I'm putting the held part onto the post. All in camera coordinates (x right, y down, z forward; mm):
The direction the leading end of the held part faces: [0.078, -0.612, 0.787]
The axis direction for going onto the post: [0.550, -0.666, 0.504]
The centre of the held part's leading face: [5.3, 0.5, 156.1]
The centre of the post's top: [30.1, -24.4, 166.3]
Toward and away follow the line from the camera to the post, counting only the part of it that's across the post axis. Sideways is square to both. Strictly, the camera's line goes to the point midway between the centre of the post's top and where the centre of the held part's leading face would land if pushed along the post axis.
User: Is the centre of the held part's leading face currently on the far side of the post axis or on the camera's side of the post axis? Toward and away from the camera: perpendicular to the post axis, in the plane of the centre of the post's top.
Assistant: Far side
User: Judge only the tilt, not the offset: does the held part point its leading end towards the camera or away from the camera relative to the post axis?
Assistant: Away
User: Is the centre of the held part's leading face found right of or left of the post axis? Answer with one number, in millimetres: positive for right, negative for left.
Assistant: -4
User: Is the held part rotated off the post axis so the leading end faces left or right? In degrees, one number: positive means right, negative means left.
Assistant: -20.4
